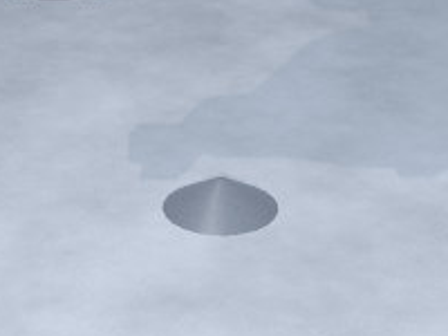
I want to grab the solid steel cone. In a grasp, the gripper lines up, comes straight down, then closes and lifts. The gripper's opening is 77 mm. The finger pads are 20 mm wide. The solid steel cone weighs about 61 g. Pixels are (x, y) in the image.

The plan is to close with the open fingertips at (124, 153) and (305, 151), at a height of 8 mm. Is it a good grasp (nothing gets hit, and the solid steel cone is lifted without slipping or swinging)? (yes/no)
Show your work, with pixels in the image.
Way in: clear.
Between the pads: nothing. They close 8 mm short of it.
Answer: no
